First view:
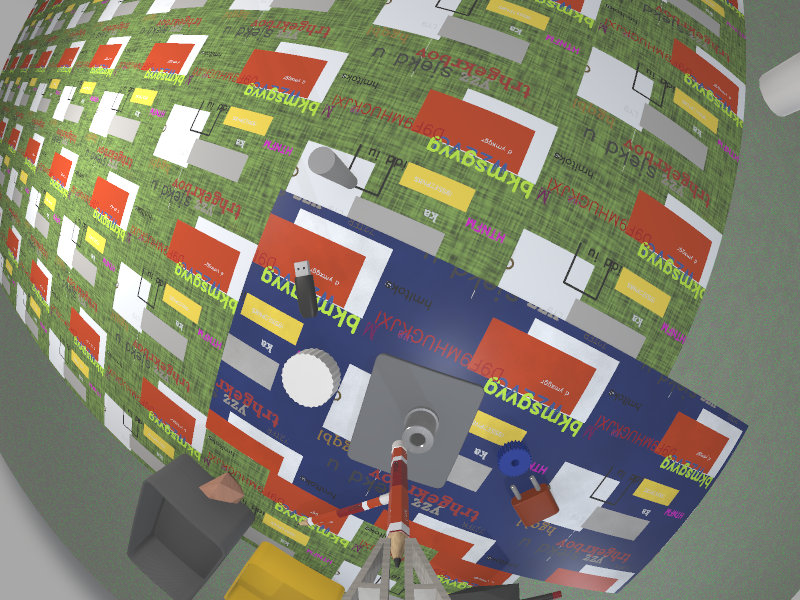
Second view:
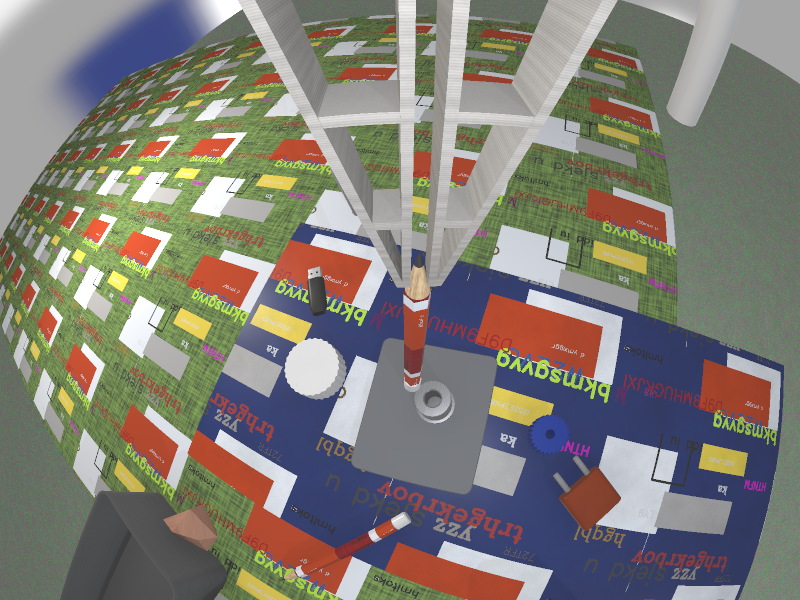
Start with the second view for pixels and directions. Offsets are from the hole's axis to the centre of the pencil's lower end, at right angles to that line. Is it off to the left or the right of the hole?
left
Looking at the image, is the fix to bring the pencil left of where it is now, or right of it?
The fix is to bring it right.
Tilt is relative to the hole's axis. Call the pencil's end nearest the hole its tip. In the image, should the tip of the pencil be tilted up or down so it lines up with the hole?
up
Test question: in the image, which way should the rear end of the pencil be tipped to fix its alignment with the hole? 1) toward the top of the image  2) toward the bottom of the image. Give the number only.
2
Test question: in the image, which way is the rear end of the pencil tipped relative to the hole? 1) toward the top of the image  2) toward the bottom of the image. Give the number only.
1
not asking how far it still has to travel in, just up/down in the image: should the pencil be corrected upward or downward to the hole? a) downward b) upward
a
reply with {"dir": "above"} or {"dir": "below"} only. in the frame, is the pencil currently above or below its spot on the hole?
{"dir": "above"}
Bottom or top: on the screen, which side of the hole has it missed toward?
top
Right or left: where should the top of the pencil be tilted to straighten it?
left
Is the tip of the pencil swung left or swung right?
It's swung left.
